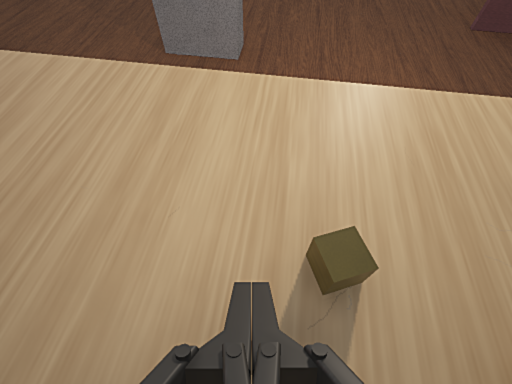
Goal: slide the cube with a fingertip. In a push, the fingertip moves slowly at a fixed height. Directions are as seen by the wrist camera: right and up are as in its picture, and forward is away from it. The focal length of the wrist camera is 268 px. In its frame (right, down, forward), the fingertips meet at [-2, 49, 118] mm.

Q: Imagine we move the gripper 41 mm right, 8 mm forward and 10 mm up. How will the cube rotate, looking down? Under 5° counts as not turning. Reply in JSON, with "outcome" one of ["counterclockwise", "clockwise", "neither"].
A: {"outcome": "counterclockwise"}

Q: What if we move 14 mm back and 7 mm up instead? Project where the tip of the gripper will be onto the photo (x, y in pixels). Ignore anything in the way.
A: [250, 302]

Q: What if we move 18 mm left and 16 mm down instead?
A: [210, 340]

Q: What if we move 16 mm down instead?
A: [251, 340]
